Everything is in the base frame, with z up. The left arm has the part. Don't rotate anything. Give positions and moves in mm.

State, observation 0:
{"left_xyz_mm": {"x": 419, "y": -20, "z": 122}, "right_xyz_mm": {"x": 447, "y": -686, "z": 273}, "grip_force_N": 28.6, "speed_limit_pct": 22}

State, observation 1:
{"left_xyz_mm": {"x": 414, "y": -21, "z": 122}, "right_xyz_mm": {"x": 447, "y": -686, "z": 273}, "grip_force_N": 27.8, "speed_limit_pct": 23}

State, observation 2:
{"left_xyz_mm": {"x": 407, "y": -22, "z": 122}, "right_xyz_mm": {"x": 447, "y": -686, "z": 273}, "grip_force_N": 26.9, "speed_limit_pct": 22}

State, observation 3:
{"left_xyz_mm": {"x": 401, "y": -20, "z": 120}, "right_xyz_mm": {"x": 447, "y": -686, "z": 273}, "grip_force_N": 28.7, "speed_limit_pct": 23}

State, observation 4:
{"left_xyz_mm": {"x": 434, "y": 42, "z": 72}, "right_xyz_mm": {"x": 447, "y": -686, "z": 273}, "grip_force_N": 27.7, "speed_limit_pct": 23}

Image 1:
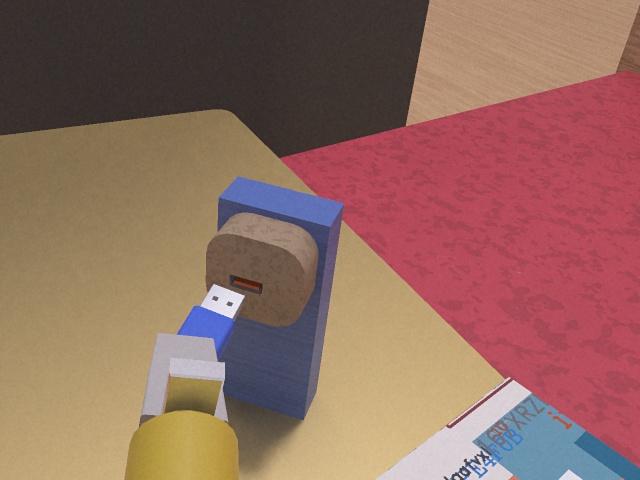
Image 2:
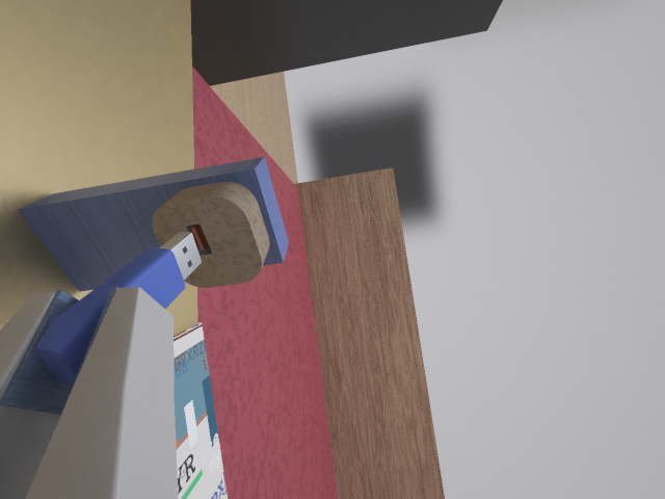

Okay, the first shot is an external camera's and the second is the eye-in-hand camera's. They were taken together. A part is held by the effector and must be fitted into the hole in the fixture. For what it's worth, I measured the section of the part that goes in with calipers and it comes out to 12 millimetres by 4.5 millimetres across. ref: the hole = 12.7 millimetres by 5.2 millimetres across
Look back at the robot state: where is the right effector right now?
{"x": 447, "y": -686, "z": 273}
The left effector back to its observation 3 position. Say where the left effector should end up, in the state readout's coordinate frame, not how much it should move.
{"x": 401, "y": -20, "z": 120}
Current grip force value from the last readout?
27.7 N
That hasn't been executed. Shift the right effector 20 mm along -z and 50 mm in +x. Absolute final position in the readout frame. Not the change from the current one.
{"x": 497, "y": -686, "z": 253}
